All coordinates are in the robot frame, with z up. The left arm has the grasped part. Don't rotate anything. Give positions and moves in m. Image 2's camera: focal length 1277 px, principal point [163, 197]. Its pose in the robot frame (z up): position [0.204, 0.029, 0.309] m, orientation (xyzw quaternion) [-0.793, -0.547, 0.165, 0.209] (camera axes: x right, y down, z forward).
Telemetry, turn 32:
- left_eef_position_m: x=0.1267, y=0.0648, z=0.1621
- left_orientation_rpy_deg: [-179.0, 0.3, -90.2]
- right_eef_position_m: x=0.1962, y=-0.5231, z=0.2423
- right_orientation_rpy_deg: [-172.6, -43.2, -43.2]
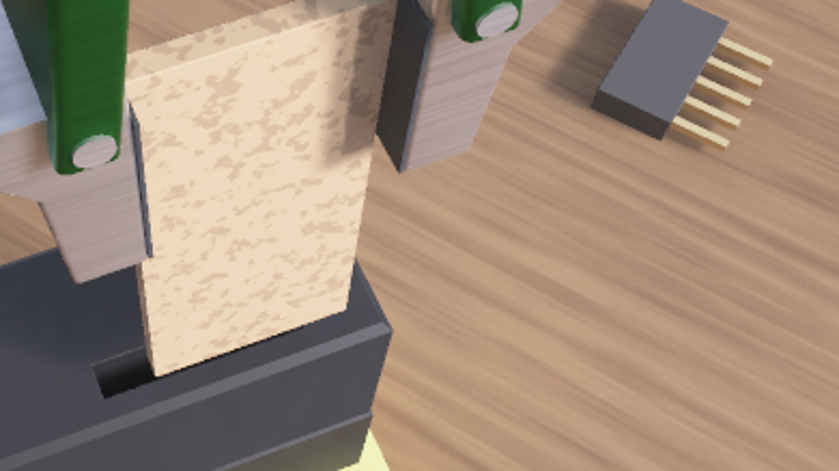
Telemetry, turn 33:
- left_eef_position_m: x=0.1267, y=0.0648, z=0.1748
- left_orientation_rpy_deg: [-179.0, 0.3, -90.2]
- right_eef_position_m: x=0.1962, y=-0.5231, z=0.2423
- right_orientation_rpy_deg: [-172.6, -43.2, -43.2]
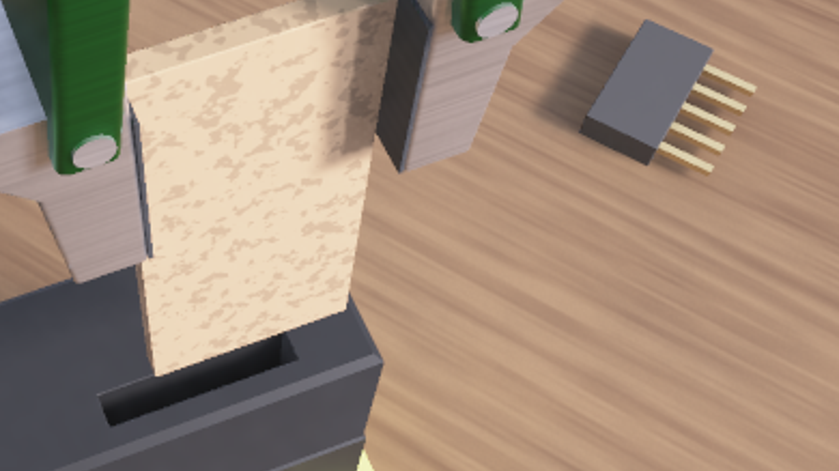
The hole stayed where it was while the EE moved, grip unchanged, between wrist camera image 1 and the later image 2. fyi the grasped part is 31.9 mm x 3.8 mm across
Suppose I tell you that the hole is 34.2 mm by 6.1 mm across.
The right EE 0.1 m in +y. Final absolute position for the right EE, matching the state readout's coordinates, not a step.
x=0.1962, y=-0.4231, z=0.2423

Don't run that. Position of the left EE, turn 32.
x=0.1267, y=0.0648, z=0.1621

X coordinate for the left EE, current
0.1267 m

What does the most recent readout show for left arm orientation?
[-179.0, 0.3, -90.2]
